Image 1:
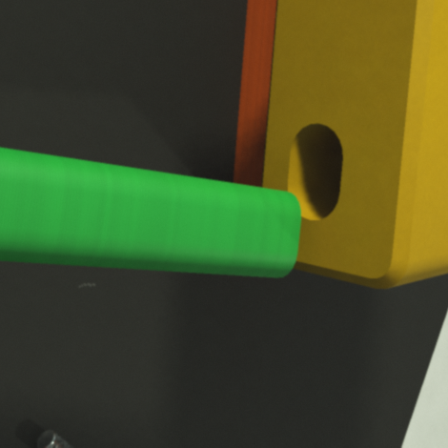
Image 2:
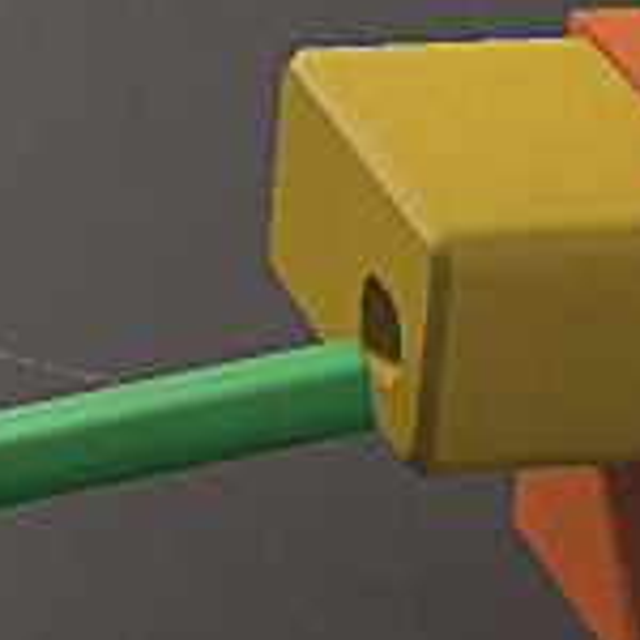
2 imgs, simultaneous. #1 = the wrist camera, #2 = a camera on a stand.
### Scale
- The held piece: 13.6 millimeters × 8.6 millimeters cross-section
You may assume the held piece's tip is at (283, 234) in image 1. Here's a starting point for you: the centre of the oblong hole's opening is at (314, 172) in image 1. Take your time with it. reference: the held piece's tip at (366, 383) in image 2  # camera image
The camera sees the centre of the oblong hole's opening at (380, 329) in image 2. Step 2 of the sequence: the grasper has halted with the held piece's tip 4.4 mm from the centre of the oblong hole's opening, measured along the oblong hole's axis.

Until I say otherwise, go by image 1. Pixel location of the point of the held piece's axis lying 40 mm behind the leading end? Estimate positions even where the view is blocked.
(36, 208)
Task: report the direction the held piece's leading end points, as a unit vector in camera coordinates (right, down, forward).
[0.72, 0.13, 0.68]
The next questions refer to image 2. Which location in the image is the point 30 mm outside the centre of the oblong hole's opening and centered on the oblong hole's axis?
(120, 344)
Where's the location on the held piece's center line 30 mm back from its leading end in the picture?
(99, 438)
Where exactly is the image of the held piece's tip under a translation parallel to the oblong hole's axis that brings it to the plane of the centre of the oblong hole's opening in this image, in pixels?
(405, 381)
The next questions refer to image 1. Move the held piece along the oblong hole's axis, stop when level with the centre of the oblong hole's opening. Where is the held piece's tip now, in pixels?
(300, 232)
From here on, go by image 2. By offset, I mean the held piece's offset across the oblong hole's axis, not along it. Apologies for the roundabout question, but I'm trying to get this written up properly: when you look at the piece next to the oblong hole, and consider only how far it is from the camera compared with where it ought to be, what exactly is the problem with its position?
It's too close to the camera
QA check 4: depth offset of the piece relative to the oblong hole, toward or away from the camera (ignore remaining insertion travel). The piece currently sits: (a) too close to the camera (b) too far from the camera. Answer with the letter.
a
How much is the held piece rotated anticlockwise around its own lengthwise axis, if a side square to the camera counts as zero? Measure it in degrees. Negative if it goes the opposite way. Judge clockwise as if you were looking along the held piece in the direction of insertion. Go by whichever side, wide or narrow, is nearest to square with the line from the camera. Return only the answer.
-21
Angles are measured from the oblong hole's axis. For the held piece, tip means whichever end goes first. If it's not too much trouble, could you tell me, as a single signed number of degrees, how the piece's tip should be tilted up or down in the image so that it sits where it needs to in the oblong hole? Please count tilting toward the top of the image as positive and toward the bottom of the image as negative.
-8°
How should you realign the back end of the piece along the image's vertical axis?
Tilt it up
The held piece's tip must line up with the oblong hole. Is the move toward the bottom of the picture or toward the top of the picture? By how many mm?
Up, 5.9 mm
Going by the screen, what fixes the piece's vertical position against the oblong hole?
Bring it higher
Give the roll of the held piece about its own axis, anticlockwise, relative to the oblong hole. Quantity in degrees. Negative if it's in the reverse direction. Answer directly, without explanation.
6
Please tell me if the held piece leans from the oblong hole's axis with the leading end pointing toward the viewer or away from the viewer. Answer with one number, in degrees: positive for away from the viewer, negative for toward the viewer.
-12
